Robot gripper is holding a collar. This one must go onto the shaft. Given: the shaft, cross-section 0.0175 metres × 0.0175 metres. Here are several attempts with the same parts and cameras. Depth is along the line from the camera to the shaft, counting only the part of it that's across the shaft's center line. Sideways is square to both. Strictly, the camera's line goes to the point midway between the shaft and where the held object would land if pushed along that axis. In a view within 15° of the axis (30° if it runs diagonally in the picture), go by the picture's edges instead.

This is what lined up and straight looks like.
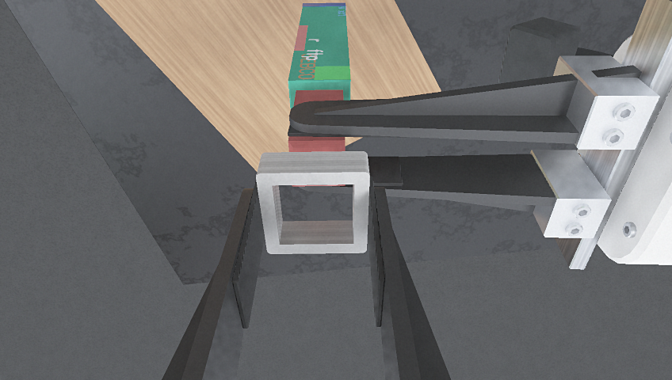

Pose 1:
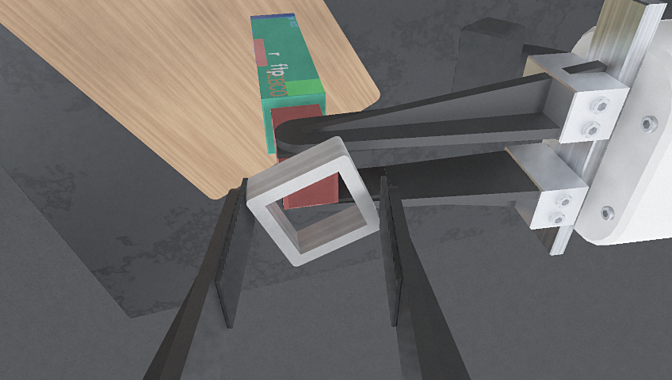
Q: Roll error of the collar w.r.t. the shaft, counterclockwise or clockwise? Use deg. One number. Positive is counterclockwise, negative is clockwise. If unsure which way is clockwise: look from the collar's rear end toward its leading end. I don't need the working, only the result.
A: 23
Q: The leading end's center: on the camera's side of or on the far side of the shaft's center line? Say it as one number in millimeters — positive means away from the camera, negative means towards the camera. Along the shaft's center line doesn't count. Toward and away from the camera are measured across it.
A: -2
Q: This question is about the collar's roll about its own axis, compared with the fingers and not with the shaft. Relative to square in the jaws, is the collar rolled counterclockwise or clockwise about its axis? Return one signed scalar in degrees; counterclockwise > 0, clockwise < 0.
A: 23
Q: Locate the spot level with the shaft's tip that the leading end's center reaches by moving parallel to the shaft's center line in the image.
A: (310, 181)

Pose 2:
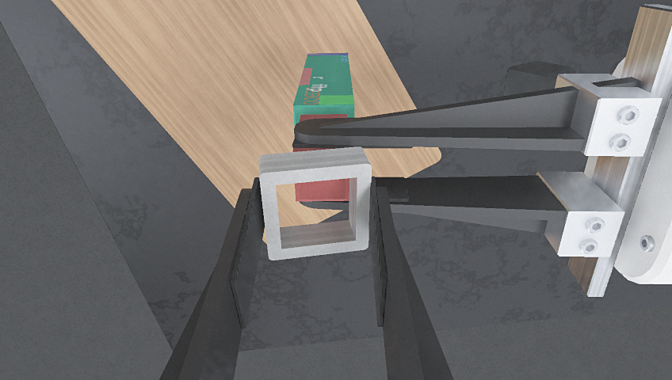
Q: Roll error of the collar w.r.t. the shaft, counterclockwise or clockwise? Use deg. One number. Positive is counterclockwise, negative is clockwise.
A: 0
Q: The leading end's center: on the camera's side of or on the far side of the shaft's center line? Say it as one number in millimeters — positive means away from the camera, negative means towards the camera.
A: 0
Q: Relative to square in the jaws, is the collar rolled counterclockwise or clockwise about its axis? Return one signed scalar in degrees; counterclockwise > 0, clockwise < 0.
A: 0
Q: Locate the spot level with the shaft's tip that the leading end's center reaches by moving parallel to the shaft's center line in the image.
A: (314, 179)

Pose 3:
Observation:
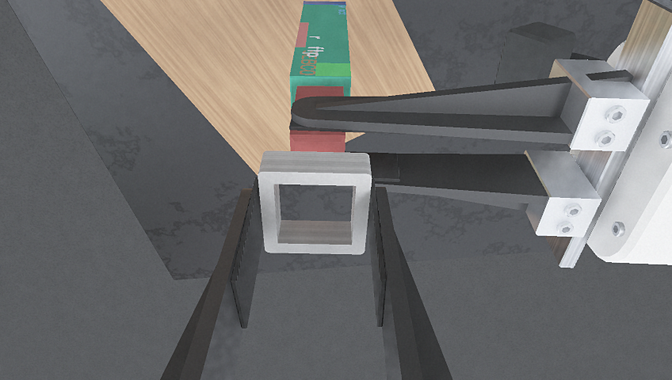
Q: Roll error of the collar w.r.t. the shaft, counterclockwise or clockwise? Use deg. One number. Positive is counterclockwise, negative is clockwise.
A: -1
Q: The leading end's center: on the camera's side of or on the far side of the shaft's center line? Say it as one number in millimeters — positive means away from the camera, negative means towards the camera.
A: 0
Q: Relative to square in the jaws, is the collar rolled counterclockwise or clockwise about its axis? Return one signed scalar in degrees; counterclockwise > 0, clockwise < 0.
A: -2
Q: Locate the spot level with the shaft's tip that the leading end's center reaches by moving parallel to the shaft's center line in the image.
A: (317, 160)

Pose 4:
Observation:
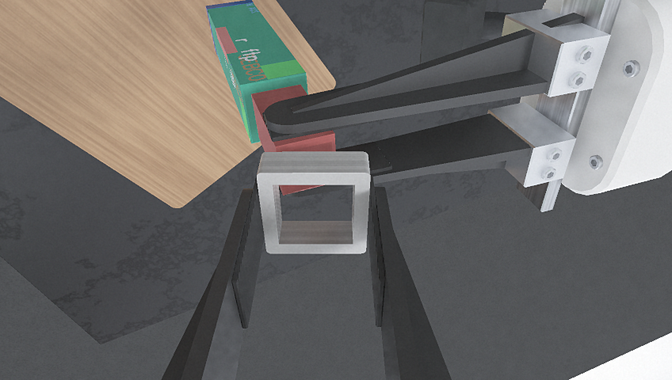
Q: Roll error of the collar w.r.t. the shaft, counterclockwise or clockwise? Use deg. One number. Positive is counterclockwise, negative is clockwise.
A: -3
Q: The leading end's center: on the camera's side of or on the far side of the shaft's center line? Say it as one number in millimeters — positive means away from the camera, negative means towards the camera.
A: 6
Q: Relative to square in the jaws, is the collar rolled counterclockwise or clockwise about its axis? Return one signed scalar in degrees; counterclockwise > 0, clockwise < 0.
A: -1
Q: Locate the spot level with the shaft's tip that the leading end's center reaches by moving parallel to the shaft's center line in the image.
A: (311, 183)

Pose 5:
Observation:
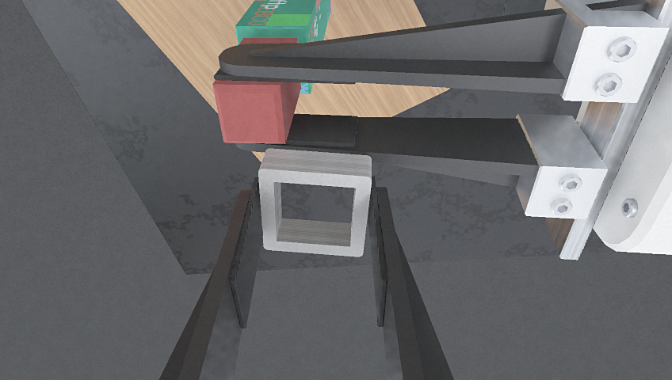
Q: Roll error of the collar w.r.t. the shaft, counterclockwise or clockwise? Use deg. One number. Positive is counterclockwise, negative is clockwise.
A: -3
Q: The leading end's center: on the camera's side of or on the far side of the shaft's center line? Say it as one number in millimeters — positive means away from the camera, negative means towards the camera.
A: 17
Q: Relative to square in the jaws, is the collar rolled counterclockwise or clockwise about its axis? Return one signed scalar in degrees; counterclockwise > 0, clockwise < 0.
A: -3
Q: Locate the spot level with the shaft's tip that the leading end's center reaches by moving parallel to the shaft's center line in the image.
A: (317, 189)

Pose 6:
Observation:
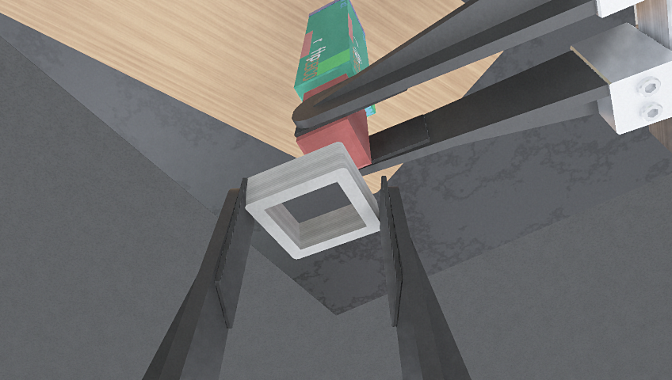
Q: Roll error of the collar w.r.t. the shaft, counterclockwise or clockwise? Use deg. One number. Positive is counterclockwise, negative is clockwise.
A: -2
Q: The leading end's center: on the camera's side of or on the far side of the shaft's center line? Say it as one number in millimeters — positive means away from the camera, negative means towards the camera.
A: 5
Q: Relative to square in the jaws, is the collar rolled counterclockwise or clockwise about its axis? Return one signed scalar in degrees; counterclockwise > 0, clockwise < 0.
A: 23
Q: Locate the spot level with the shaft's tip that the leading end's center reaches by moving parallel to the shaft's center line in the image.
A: (316, 167)

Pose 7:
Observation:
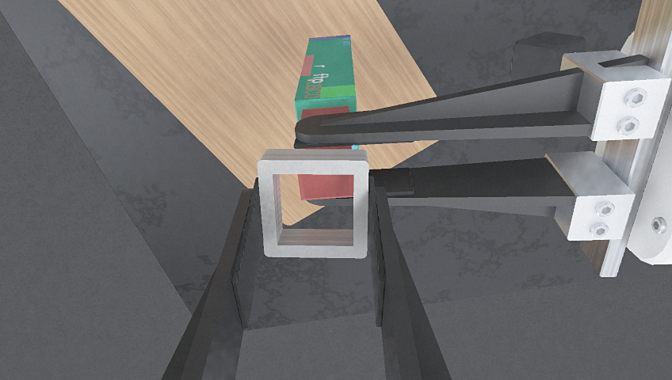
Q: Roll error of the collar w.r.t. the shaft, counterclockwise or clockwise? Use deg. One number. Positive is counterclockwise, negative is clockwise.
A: -4
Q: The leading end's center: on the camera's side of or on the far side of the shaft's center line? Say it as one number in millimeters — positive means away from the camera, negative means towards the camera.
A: 1
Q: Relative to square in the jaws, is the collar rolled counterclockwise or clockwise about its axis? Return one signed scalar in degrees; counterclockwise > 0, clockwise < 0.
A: 0
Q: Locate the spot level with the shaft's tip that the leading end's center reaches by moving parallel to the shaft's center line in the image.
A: (318, 178)
